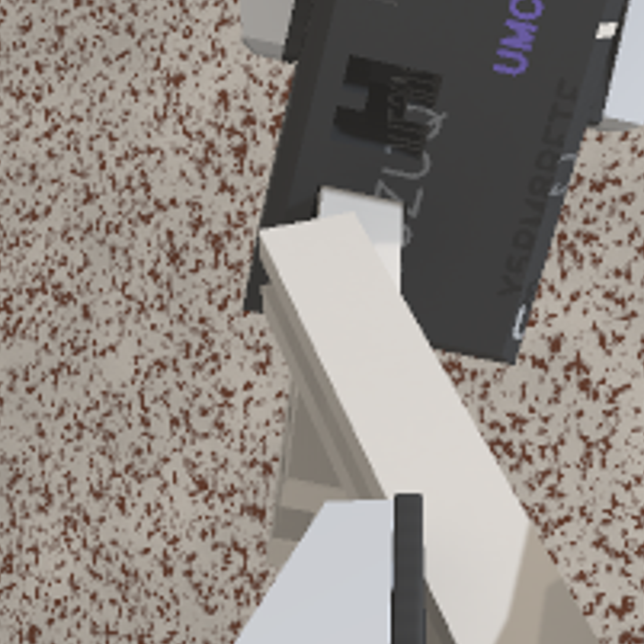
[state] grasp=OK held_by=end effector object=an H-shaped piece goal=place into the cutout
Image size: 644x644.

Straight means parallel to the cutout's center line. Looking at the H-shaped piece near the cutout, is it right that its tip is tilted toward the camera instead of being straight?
Yes
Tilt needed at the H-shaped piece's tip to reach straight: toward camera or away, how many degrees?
Away, 4.5°
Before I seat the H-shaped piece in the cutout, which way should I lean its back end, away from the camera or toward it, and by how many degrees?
Toward the camera, by 4.5 degrees.
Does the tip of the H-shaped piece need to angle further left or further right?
Further right
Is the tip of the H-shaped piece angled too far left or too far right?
Too far left
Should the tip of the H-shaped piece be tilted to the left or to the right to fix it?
The tip should be tilted to the right.
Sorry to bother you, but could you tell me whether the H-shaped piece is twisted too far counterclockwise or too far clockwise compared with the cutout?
Counterclockwise
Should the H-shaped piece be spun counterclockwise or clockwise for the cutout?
Clockwise
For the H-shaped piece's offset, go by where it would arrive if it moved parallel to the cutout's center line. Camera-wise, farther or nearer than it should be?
Farther
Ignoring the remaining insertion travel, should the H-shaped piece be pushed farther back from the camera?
No.
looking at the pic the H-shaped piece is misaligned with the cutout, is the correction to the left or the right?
to the right
